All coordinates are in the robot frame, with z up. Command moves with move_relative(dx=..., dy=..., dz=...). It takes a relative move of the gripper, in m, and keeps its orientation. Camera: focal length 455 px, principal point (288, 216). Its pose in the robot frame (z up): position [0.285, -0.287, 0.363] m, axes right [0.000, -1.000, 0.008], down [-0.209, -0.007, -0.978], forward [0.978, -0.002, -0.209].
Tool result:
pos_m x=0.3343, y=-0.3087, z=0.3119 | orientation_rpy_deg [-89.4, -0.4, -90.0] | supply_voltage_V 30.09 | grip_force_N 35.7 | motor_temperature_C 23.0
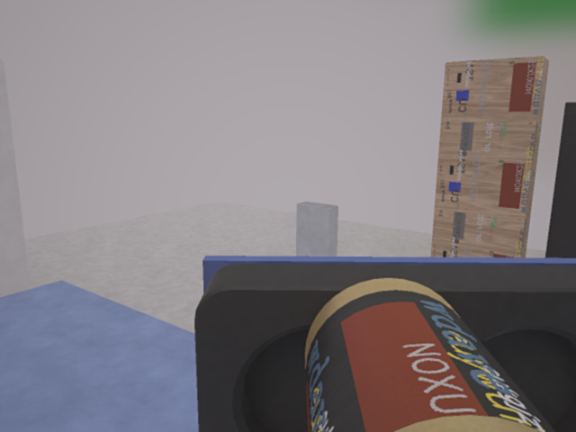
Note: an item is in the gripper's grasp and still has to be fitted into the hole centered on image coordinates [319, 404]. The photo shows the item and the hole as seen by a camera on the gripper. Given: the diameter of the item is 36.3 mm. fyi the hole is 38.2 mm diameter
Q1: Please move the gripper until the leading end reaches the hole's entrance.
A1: move_relative(dx=0.0013, dy=0.0144, dz=-0.0153)
